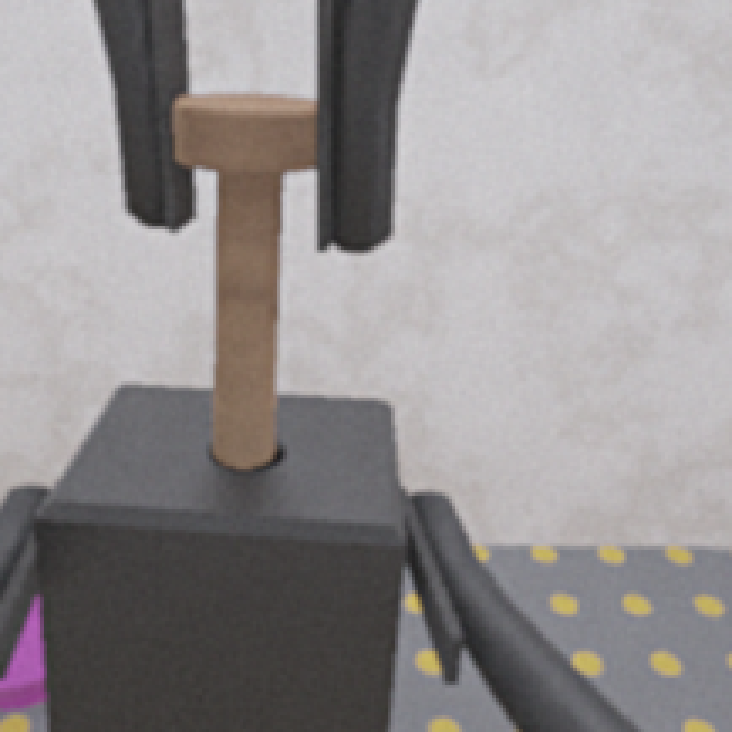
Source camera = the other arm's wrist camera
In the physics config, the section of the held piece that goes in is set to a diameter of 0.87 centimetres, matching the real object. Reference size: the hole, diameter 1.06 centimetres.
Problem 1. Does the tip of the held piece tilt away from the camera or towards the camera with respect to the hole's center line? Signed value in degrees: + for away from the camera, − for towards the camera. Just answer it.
1

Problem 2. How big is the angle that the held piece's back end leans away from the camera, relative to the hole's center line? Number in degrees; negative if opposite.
-1

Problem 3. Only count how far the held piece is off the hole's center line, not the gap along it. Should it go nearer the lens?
No
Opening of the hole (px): (246, 451)
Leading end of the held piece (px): (243, 454)
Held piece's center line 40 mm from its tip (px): (250, 174)
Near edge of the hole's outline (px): (246, 469)
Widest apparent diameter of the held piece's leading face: 54 px
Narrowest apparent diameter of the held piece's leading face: 27 px
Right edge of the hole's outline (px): (283, 451)
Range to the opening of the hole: 12.8 cm
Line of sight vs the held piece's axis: 60°
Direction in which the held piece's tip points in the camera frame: [-0.04, 0.94, 0.35]

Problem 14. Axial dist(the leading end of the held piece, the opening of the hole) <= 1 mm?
Yes
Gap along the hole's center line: 0.2 mm
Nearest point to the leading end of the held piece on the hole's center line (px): (246, 449)
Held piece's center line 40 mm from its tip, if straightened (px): (249, 173)
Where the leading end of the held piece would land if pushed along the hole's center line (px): (243, 456)
